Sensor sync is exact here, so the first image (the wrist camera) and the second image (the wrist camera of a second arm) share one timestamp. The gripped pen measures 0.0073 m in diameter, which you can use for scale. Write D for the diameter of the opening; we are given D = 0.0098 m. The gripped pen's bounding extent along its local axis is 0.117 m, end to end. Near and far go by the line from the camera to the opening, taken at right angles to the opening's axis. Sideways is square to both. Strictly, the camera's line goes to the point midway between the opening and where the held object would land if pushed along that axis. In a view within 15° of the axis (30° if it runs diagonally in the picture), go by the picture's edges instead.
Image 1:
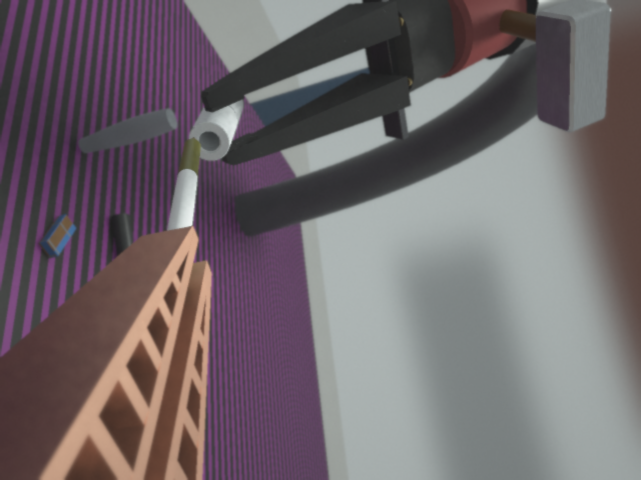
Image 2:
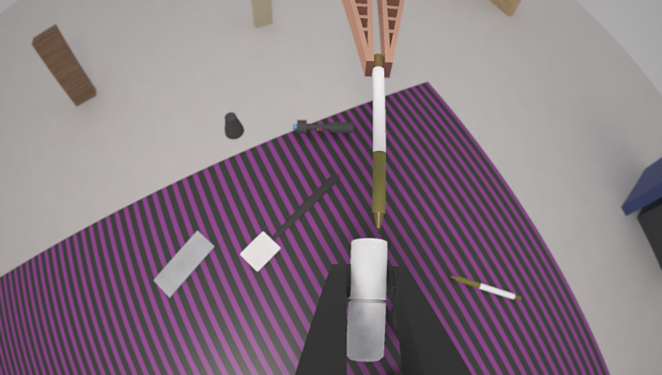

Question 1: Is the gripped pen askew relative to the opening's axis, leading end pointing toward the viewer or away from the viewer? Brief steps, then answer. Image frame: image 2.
Leading end at [378, 233]
50 mm back along its center line: [379, 147]
If it were straight, that would be at [378, 152]
The difference has a component of 5.3 px toward the viewer
At about 0.78 px/mm, that's 5.3 / 0.78 = 6.8 mm
Its rear end leans asin(6.8 / 50) = 8° that way, so its leading end points away from the viewer
=> Away
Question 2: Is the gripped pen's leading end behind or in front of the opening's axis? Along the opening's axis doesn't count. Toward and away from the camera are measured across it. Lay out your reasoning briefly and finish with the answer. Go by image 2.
Image 2: leading end at [378, 233], opening at [369, 241]
Image 1: leading end at [193, 137], opening at [209, 141]
Let g be the gap along the axis, d the offset away from image 2's camera, and s the offset to the right in image 2
s ≈ 4.7 mm
In image 2 it looks 4.7 mm out along the axis: 0.98 g - 0.2 d = 4.7
In image 1 it looks -6.9 mm across the axis (right is positive): -0.83 d - 0.56 s = -6.9
Solving: g = 5.8 mm, d = 5.1 mm
=> Behind
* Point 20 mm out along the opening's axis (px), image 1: [201, 158]
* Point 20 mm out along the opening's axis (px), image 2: [370, 206]
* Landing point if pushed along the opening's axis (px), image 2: [378, 243]
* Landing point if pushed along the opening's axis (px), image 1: [196, 133]
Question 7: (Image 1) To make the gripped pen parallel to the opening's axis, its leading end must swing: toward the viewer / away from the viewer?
Toward
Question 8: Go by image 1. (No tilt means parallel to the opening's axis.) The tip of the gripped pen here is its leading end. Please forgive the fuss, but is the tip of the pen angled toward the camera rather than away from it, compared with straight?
No
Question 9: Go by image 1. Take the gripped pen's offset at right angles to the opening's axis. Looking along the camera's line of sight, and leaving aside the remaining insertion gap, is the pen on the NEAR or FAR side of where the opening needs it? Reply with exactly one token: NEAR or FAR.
NEAR
